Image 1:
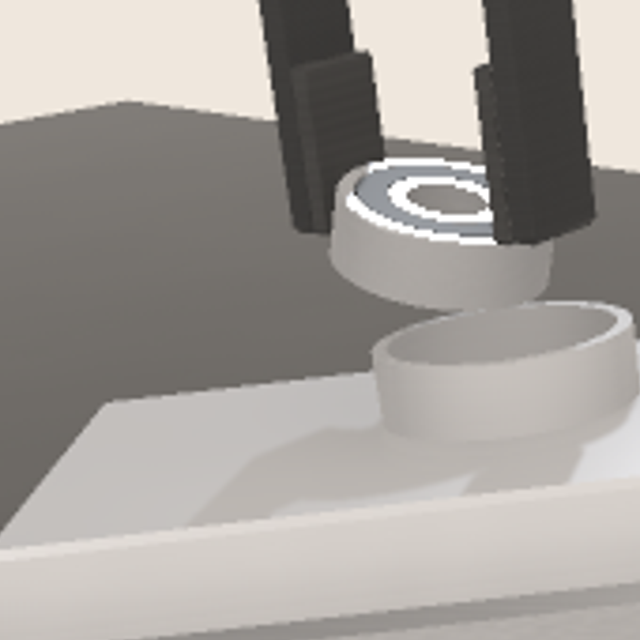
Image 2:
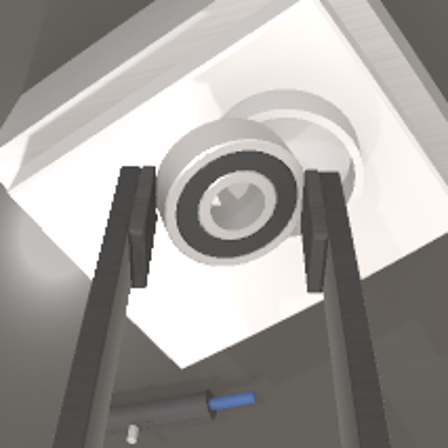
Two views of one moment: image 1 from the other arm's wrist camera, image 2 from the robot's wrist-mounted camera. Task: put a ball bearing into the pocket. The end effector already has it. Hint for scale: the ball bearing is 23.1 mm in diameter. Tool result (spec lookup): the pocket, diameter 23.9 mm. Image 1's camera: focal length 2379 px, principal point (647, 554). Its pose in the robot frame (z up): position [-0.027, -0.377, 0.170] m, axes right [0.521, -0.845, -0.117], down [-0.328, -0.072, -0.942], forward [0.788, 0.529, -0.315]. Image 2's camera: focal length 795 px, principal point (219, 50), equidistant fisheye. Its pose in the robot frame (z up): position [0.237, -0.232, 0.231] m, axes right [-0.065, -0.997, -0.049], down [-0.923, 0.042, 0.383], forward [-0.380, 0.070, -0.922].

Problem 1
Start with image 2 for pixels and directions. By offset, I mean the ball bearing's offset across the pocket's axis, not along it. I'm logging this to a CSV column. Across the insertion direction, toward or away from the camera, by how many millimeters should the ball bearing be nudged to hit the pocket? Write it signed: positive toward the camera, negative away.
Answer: -3.3
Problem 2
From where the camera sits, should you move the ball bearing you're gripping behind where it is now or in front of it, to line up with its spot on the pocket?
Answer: Behind
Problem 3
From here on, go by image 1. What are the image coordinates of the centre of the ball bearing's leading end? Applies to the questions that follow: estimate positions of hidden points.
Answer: (439, 265)
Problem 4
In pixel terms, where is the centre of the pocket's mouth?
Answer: (502, 333)
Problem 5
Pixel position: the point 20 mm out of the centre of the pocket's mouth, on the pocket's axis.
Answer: (474, 139)
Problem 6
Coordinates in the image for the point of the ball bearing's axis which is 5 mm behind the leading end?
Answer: (445, 221)
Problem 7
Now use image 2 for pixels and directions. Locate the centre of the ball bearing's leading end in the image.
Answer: (224, 182)
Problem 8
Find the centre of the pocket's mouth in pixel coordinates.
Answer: (284, 180)
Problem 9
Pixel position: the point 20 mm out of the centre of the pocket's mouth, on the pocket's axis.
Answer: (287, 251)
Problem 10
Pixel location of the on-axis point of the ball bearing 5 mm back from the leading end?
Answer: (233, 198)
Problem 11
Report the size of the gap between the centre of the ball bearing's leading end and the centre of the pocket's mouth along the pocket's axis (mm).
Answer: 6.2 mm
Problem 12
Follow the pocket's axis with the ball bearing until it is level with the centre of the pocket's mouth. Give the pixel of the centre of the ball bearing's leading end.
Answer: (225, 162)
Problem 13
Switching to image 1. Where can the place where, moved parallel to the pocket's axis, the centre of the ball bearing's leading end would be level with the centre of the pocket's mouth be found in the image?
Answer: (448, 322)
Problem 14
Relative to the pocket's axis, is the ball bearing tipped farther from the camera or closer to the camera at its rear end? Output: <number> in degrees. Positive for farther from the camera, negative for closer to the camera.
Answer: -12.5
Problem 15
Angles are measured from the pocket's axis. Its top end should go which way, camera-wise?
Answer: Away from the camera.
